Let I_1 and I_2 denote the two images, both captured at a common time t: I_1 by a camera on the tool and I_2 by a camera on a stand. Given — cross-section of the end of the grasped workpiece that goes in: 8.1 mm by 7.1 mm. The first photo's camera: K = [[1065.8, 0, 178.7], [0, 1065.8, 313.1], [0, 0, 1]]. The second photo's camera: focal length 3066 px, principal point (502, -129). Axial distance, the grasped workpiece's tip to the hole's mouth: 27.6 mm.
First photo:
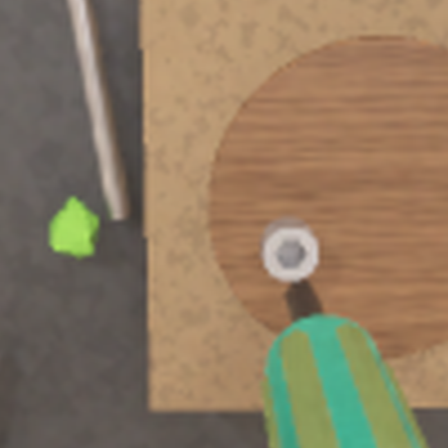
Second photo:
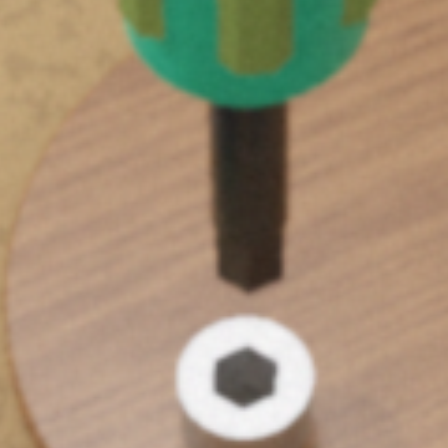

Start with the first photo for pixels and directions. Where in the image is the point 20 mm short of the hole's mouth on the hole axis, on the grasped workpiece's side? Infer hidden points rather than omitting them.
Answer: (297, 277)
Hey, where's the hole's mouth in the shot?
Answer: (290, 254)
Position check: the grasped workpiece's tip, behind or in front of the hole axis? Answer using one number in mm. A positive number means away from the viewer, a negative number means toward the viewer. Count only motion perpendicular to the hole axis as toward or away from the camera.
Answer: 2
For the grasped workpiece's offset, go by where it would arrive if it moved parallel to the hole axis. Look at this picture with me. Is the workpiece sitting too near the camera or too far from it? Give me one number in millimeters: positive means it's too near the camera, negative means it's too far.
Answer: -2 mm
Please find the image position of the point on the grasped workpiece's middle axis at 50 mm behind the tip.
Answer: (323, 373)
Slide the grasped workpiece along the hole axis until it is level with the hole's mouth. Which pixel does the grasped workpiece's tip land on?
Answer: (290, 260)
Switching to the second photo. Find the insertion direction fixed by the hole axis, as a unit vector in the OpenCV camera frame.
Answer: [-0.06, 0.62, 0.78]
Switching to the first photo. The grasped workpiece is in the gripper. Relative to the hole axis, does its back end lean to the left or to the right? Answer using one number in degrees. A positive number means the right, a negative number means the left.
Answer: 0
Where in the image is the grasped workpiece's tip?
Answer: (300, 293)
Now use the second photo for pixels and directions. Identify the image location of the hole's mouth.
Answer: (245, 377)
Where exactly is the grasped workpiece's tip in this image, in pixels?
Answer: (250, 264)
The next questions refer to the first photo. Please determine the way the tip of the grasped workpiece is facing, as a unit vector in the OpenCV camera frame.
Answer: [0.01, -0.34, 0.94]
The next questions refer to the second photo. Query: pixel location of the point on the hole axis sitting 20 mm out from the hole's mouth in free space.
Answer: (243, 287)
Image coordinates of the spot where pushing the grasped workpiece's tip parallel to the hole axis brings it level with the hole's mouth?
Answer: (252, 389)
